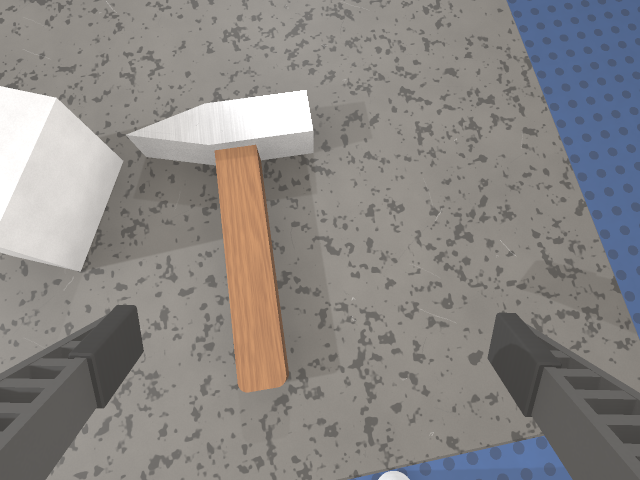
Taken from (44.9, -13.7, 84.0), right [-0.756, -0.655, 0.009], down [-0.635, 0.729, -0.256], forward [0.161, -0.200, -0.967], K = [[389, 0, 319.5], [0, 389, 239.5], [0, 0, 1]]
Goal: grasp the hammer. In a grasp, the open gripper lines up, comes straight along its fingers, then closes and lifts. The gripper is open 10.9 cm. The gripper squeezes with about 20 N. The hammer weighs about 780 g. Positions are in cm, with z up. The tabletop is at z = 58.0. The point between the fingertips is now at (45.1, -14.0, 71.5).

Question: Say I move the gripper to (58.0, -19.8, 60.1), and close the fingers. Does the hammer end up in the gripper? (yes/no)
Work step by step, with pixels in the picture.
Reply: Open fingertips: (149, 140) and (309, 144)
Their height above the table: 2.1 cm
Way in: a finger hits the hammer at (141, 136).
Answer: no

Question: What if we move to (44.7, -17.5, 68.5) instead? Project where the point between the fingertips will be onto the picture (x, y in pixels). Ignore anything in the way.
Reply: (379, 273)

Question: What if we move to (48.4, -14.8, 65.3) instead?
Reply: (276, 277)

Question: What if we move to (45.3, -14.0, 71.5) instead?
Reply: (310, 327)

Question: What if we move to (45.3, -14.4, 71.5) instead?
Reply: (320, 316)
